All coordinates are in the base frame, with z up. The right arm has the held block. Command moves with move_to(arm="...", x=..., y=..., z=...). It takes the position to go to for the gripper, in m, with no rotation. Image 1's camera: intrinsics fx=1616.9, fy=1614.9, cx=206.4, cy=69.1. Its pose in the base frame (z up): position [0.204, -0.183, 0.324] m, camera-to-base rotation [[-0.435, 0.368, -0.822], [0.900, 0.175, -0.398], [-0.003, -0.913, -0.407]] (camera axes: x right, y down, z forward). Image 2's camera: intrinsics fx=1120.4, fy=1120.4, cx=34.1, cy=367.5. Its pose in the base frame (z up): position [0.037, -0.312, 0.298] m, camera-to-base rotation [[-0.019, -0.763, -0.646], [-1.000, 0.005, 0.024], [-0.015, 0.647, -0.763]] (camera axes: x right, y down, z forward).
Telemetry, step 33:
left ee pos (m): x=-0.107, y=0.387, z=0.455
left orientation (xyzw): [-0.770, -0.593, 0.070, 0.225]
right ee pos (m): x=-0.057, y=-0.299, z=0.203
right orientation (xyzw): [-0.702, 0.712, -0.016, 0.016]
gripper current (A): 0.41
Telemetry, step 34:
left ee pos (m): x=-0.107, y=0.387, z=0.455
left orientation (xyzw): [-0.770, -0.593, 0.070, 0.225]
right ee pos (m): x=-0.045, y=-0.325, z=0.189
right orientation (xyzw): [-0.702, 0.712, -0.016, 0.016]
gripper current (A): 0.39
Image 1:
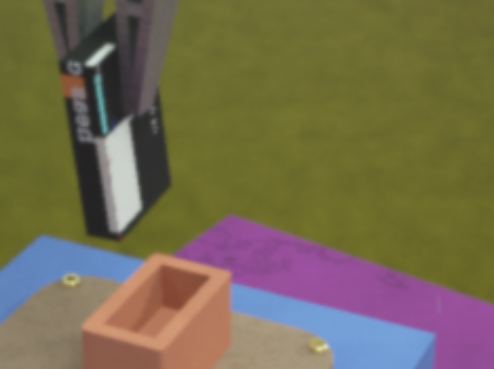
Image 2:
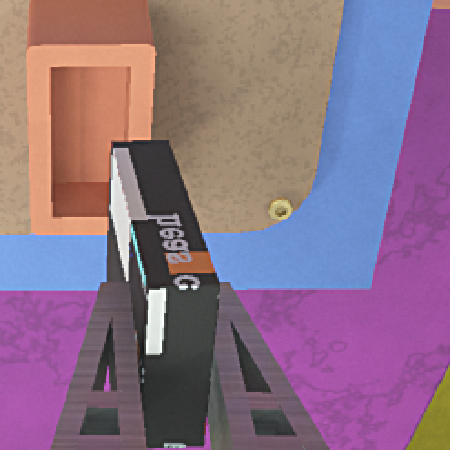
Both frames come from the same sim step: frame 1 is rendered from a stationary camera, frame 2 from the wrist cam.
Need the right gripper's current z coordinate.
0.189
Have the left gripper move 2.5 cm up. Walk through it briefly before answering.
Now at x=-0.107, y=0.387, z=0.455
Move by x=0.000, y=0.000, z=0.025
x: -0.107 + 0.000 = -0.107
y: 0.387 + 0.000 = 0.387
z: 0.455 + 0.025 = 0.480
So: move_to(arm="left", x=-0.107, y=0.387, z=0.480)
